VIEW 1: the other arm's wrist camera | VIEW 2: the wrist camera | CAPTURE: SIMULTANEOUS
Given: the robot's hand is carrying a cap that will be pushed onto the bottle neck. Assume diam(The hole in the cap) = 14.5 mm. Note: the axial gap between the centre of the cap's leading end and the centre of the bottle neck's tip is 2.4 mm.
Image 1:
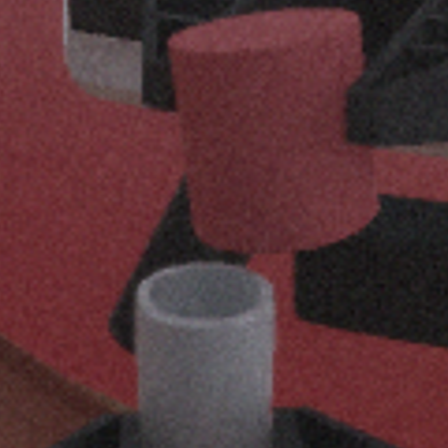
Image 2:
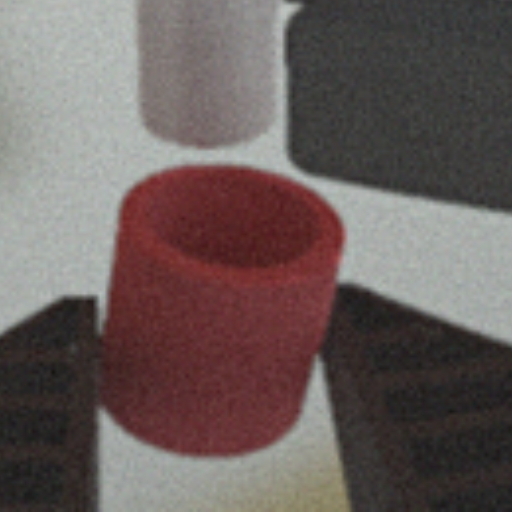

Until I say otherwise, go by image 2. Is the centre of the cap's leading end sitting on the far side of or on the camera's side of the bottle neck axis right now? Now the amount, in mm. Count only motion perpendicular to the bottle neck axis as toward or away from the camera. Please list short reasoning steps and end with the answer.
Image 2: leading end at [233, 218], bottle neck at [208, 116]
Image 1: leading end at [286, 218], bottle neck at [205, 292]
Let g be the gap along the axis, d the offset away from image 2's camera, and s the offset to the right in image 2
s ≈ 2.2 mm
In image 2 it looks 8.9 mm out along the axis: 0.87 g - 0.48 d + 0.01 s = 8.9
In image 1 it looks 8.2 mm across the axis (right is positive): -0.44 d + 0.9 s = 8.2
Solving: g = 2.4 mm, d = -14.1 mm
So: camera's side, 14.1 mm

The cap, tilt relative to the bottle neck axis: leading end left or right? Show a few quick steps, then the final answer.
Leading end at [233, 218]
20 mm back along its center line: [200, 385]
If it were straight, that would be at [231, 386]
The difference has a component of 30.9 px left
At about 11.17 px/mm, that's 30.9 / 11.17 = 2.8 mm
Its back end leans asin(2.8 / 20) = 8° that way, so its leading end points right
So: right
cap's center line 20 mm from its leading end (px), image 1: [264, 32]
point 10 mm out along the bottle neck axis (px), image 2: [208, 202]
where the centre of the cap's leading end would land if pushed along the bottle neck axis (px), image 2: [233, 195]
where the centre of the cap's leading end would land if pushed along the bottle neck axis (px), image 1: [285, 238]
